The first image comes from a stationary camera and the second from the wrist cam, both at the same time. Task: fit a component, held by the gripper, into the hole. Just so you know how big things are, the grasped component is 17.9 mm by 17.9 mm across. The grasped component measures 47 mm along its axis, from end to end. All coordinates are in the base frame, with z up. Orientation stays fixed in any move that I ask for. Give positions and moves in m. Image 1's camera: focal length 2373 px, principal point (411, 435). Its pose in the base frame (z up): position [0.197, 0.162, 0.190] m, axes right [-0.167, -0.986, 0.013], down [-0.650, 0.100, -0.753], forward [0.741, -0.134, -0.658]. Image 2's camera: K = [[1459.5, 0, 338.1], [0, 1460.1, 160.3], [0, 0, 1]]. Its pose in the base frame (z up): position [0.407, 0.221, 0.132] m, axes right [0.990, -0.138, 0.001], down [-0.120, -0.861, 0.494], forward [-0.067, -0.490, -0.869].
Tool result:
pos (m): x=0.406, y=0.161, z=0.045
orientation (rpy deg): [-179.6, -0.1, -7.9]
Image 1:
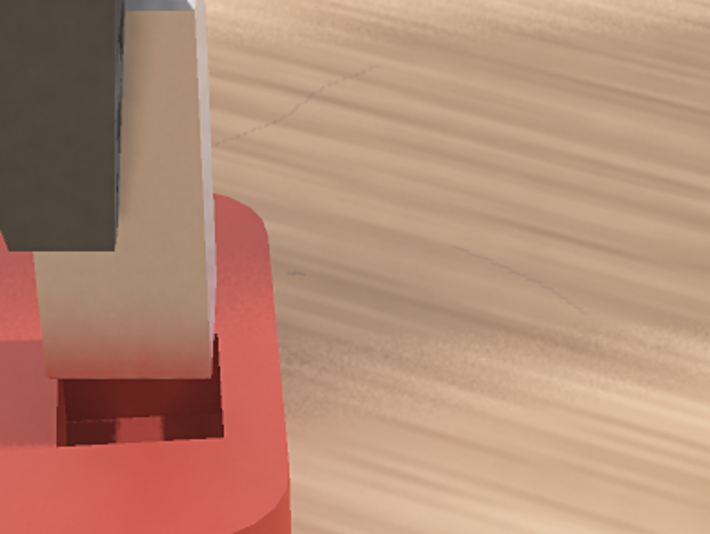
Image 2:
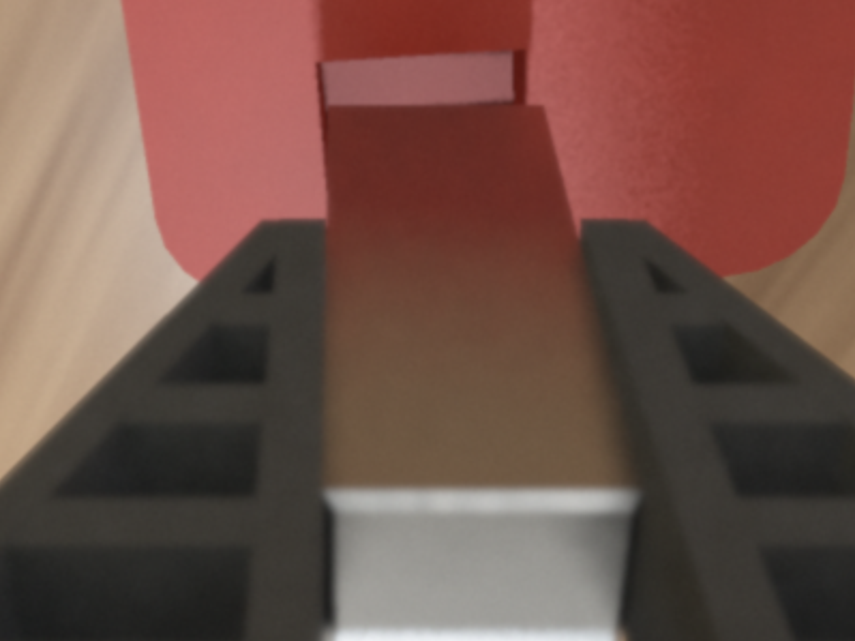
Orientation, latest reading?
[-179.6, -0.1, -7.9]

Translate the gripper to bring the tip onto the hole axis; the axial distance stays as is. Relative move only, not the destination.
x=0.000, y=0.000, z=0.000

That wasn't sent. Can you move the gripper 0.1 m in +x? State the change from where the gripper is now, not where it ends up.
x=0.100, y=0.000, z=0.000
